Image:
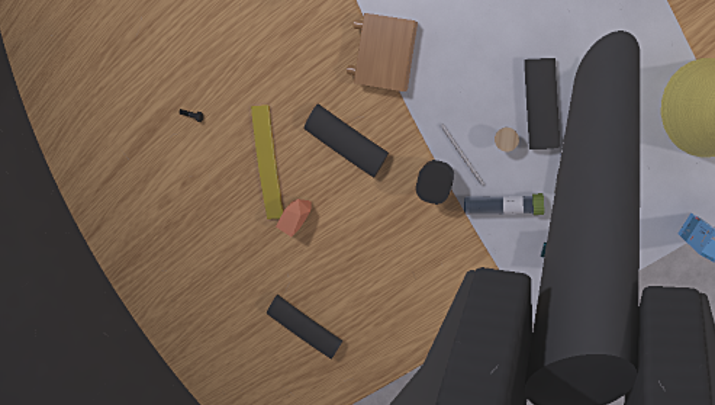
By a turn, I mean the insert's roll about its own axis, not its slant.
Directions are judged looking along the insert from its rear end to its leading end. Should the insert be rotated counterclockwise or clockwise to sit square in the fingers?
Counterclockwise
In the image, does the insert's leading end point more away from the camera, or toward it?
Away
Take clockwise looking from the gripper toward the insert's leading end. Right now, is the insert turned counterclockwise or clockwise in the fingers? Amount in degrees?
Clockwise, 17°
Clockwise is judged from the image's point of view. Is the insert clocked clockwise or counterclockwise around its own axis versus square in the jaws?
Clockwise
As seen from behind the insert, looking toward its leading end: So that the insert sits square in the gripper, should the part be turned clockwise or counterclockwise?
Counterclockwise
